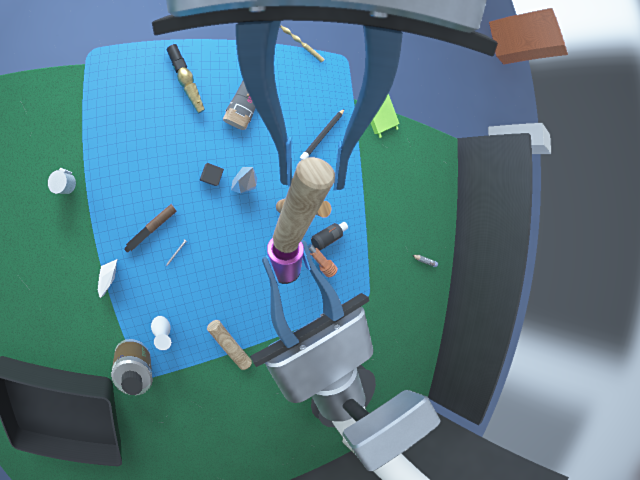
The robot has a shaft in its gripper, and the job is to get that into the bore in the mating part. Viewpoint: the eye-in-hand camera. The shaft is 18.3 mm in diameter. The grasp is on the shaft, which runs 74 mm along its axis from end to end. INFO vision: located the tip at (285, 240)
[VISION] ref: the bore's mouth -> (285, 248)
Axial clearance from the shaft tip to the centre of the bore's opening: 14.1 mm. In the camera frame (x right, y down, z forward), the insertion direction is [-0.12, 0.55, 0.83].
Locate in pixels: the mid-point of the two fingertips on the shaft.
(312, 184)
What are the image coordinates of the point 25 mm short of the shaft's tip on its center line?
(293, 222)
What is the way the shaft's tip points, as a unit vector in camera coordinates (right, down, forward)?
[-0.29, 0.42, 0.86]
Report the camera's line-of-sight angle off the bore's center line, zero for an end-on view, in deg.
32
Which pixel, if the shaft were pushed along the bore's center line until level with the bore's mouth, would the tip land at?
(285, 251)
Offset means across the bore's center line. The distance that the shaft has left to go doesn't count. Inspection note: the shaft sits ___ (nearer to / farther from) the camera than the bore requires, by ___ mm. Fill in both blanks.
Nearer to, 2.7 mm
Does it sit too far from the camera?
No.
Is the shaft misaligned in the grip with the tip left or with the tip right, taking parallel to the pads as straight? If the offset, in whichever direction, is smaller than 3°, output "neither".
Left
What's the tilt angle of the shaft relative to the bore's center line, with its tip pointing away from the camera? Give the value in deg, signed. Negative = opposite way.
8
